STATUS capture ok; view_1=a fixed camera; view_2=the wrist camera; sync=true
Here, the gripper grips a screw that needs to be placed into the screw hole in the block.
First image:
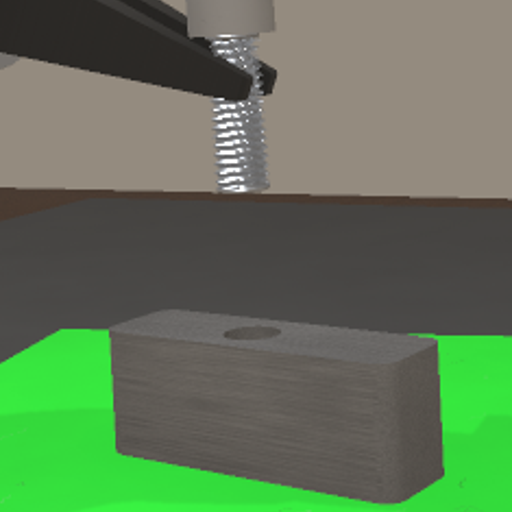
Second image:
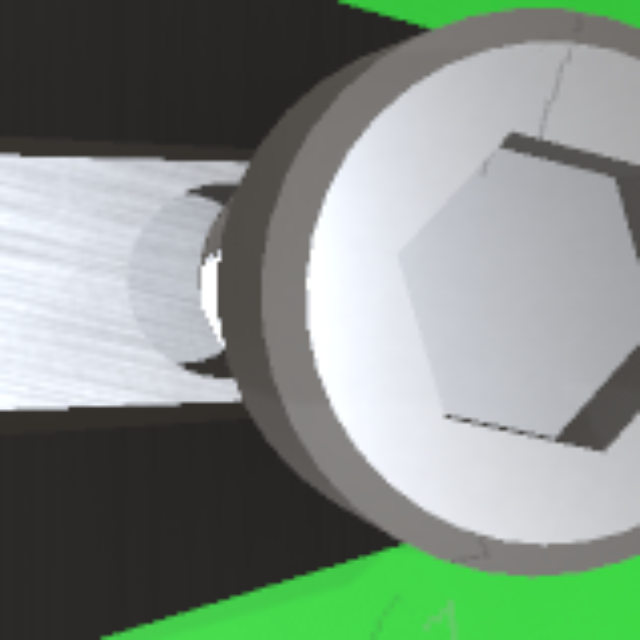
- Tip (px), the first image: (243, 189)
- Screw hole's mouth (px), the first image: (251, 333)
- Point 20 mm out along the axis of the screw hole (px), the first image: (248, 263)
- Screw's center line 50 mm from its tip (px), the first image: (230, 14)
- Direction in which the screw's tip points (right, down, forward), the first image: [0.07, 1.00, 0.05]
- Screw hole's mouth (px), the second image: (228, 280)
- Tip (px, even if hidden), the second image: (314, 275)
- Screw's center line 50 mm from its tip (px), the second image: (500, 289)
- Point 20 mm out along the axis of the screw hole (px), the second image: (268, 282)
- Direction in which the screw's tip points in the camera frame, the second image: [-0.35, -0.01, 0.94]
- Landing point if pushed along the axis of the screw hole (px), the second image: (221, 273)
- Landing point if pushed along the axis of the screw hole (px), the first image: (250, 332)

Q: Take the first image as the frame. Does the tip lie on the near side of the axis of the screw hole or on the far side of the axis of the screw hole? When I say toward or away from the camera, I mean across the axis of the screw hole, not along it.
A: Far side

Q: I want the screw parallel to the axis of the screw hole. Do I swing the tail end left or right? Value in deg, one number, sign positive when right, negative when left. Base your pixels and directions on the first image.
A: 1

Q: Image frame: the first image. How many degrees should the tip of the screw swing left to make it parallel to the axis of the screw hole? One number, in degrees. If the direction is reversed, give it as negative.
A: 1

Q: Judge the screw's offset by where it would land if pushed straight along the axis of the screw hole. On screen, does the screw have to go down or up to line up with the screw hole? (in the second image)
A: Down

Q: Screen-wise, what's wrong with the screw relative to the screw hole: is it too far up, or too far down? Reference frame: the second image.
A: It's too far up on the screen.
